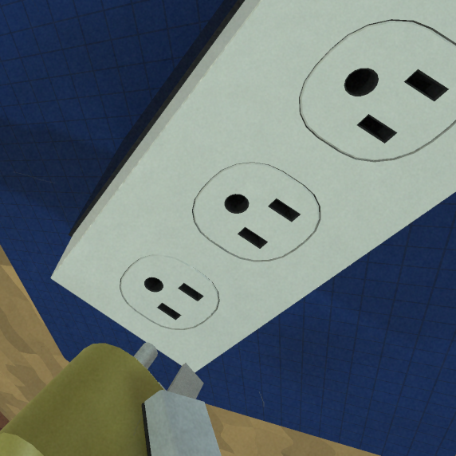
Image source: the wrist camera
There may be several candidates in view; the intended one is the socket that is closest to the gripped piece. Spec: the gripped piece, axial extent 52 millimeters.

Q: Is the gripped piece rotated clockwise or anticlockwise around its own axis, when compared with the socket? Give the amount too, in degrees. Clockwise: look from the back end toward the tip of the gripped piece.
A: 0°

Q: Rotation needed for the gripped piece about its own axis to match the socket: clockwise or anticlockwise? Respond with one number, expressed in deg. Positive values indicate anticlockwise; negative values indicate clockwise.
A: 0

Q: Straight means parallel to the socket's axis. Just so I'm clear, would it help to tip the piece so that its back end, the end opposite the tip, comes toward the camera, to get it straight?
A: No

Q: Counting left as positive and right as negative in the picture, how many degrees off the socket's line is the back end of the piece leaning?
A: 20°

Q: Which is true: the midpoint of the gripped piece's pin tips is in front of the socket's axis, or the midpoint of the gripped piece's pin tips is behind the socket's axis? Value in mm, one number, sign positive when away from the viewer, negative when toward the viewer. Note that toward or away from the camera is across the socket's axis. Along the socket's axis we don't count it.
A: 0.1

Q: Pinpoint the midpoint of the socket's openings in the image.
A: (167, 294)

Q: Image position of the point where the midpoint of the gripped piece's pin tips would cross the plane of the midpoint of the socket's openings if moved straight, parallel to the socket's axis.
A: (172, 295)

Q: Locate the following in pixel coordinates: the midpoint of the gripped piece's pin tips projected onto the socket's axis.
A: (160, 365)
